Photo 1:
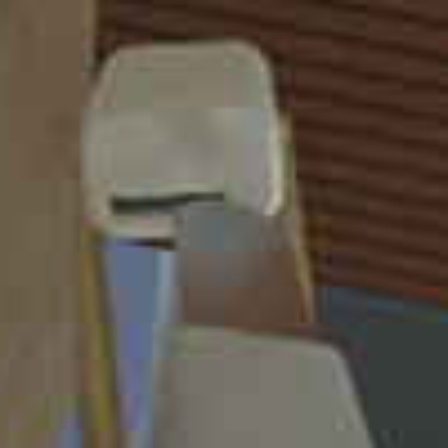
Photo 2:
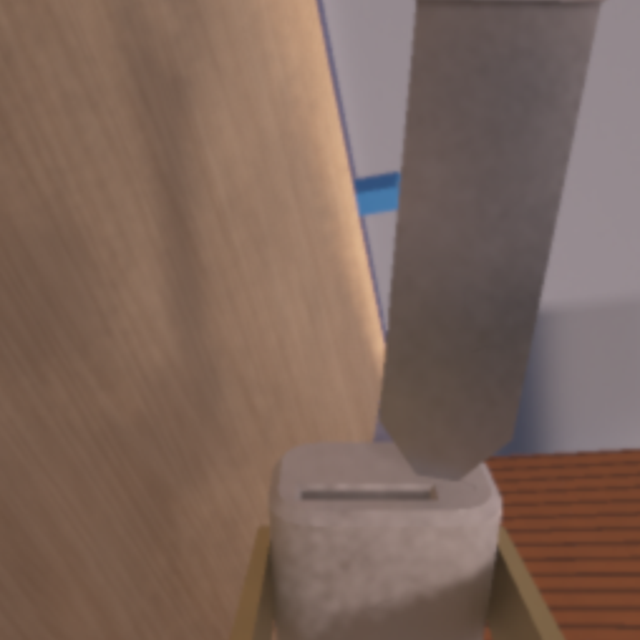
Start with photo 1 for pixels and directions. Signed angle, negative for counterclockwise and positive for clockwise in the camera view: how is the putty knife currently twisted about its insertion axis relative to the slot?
14°
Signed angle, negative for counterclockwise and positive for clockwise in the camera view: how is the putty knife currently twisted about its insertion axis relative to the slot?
14°
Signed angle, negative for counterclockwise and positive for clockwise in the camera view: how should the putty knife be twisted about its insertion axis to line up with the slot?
-14°
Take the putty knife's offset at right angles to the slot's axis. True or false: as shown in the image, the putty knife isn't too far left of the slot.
True
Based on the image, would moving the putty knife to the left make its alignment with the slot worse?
No
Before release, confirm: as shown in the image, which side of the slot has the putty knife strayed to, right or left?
Right
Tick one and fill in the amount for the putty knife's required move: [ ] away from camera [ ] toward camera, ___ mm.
Away from camera, 1.5 mm
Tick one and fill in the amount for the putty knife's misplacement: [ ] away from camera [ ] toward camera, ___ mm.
Toward camera, 1.5 mm
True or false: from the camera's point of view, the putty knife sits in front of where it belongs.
True
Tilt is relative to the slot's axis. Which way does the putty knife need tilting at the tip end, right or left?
Right
